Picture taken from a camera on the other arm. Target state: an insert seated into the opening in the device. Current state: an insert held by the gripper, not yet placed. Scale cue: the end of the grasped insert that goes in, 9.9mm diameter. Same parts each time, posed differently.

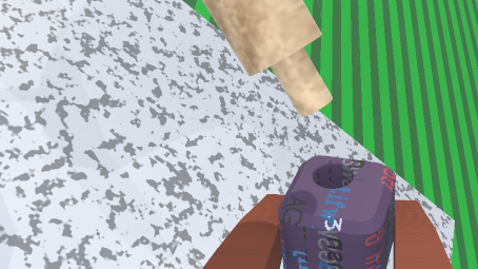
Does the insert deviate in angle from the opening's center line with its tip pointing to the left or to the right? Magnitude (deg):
Right, 28 degrees
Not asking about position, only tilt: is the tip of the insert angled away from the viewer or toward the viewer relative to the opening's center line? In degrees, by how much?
Toward, 21 degrees
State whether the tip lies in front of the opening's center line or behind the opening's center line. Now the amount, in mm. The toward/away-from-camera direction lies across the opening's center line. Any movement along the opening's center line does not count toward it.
Behind, 3 mm

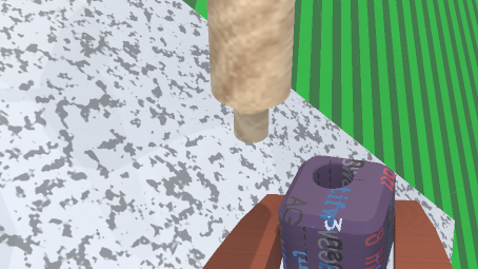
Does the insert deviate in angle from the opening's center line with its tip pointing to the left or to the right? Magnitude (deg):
Left, 6 degrees
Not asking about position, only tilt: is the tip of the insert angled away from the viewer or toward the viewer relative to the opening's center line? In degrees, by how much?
Away, 5 degrees
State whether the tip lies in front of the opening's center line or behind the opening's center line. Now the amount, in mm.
Behind, 17 mm

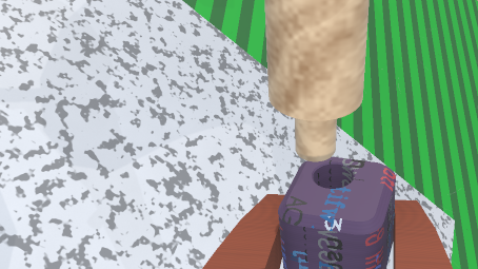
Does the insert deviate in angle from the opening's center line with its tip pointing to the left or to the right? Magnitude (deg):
Left, 3 degrees
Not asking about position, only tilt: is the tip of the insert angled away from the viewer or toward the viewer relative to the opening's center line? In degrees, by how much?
Away, 2 degrees
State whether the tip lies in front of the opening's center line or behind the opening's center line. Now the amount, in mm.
In front, 11 mm

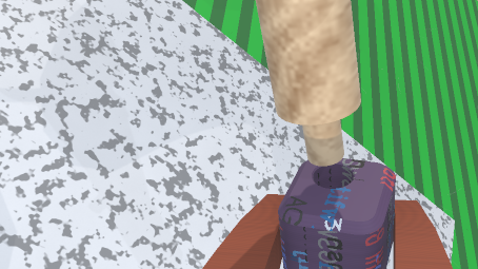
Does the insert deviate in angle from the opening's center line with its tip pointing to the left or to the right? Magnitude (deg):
Right, 5 degrees
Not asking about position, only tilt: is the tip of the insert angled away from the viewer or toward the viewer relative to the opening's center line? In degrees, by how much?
Toward, 3 degrees
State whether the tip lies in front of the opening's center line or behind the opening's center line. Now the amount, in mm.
In front, 2 mm

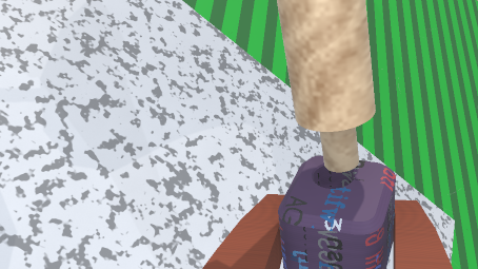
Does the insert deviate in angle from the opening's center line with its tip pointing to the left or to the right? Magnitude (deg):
Right, 5 degrees
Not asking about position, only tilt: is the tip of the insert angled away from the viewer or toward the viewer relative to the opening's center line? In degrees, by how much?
Toward, 6 degrees
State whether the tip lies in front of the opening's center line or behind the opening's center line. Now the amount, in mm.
Behind, 4 mm

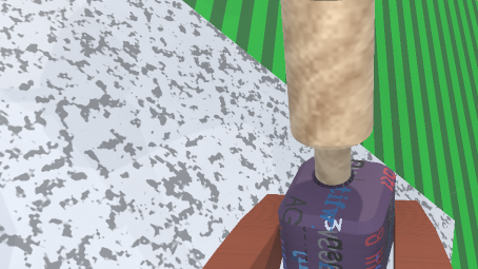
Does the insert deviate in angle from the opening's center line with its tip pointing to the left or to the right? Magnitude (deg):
0 degrees
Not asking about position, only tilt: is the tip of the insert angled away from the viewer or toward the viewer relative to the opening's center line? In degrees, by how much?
0 degrees
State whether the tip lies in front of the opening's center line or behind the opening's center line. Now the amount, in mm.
0 mm

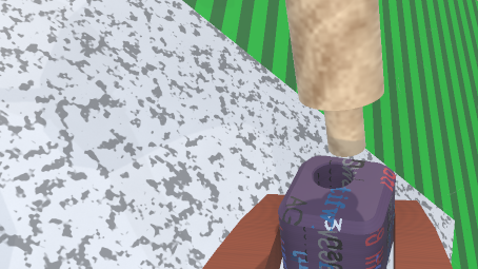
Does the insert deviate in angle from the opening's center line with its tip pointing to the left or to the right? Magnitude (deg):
Right, 4 degrees
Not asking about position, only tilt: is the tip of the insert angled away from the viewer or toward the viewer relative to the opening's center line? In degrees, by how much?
Toward, 7 degrees
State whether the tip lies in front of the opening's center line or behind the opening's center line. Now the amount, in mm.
In front, 3 mm

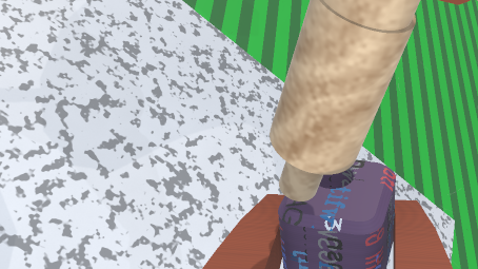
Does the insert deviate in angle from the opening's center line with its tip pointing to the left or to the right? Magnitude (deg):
Left, 18 degrees
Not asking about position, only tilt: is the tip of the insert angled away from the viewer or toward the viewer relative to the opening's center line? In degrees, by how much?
Away, 7 degrees
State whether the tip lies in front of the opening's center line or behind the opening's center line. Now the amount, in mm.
In front, 11 mm
